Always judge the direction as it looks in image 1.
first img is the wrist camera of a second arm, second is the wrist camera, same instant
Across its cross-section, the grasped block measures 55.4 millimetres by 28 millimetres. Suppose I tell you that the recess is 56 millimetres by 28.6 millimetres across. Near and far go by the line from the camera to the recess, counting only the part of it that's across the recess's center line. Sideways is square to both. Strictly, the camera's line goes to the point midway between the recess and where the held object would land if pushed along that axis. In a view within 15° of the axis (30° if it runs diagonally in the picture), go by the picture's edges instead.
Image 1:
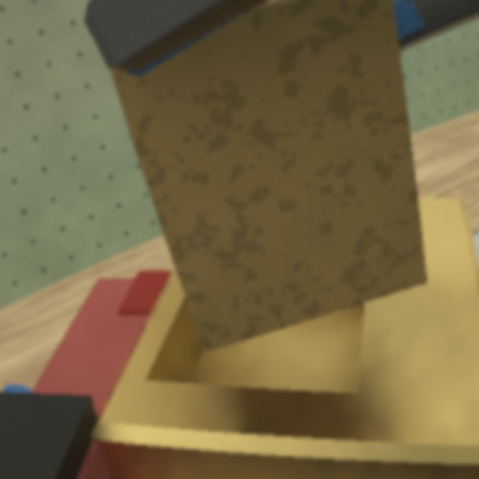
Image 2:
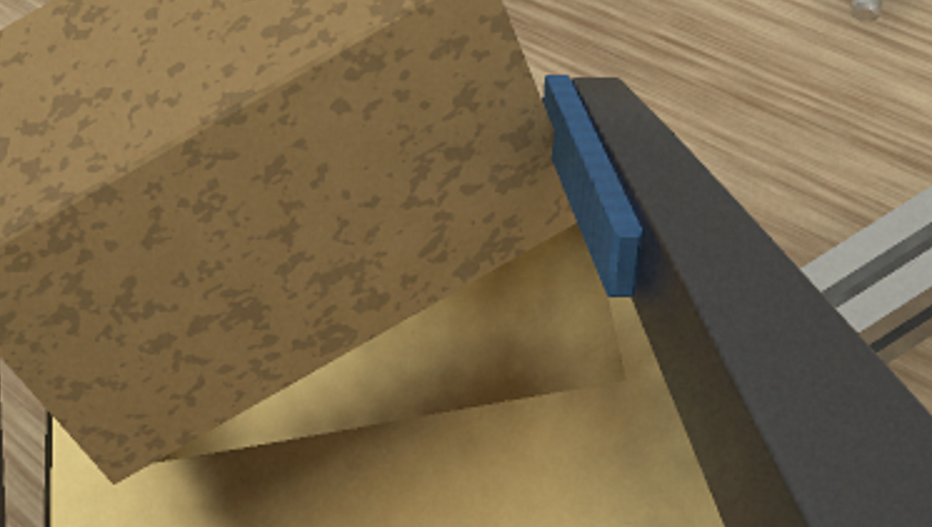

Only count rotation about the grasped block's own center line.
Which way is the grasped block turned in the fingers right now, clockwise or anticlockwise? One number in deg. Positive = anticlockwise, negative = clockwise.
19.7

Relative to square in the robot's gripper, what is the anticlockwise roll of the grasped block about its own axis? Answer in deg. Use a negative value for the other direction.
19.7
